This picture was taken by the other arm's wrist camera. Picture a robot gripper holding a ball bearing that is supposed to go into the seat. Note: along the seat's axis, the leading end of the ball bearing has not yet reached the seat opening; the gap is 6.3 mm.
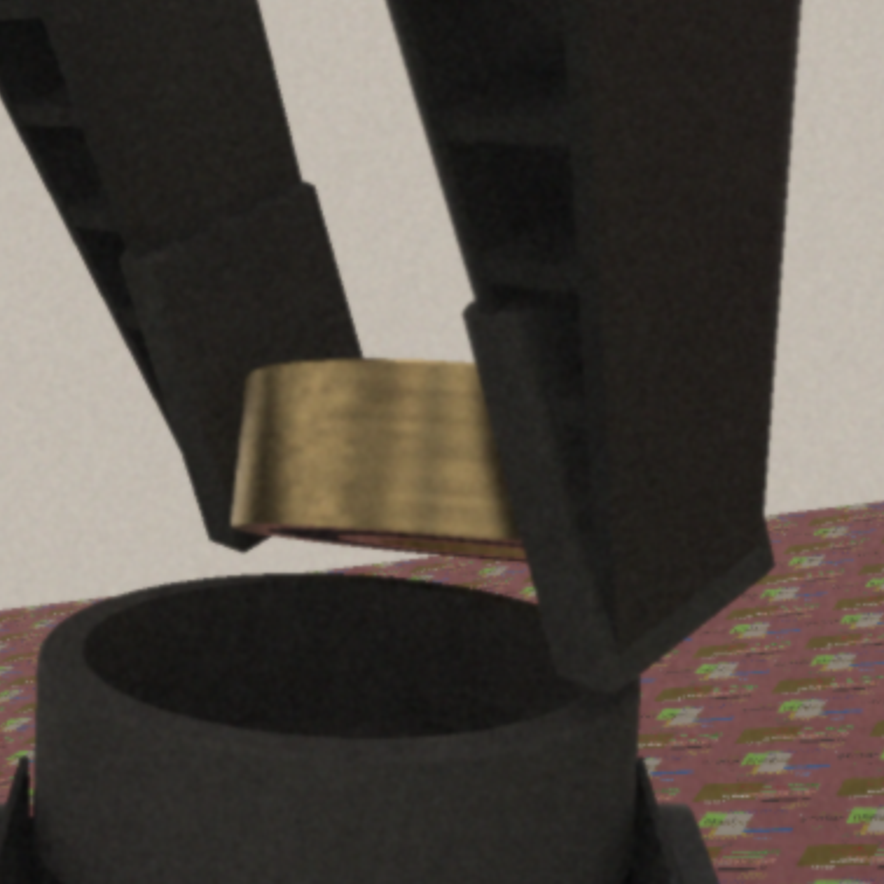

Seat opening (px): (339, 648)
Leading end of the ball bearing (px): (466, 548)
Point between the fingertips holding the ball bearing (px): (463, 554)
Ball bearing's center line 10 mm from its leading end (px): (475, 430)
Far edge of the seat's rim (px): (350, 582)
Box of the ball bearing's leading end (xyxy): [232, 523, 707, 571]
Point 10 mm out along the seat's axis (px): (344, 523)
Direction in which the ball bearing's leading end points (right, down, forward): [-0.09, 0.97, -0.22]
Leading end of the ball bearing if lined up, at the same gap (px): (342, 570)
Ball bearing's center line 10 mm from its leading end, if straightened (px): (471, 431)
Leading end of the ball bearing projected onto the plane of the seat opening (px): (463, 622)
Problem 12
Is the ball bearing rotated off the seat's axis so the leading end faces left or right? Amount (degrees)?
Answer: 2° left
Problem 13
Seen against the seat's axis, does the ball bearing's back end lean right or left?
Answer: Right
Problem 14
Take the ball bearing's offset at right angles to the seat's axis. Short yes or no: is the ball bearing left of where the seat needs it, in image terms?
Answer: No
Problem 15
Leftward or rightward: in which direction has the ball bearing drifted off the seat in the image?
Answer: Rightward
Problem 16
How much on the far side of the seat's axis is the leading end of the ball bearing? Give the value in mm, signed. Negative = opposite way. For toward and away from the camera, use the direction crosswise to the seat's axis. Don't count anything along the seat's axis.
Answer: 9.2
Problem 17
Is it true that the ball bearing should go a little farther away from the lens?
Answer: No
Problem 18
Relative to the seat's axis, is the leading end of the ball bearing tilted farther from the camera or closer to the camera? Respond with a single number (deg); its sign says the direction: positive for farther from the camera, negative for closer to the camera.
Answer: -16
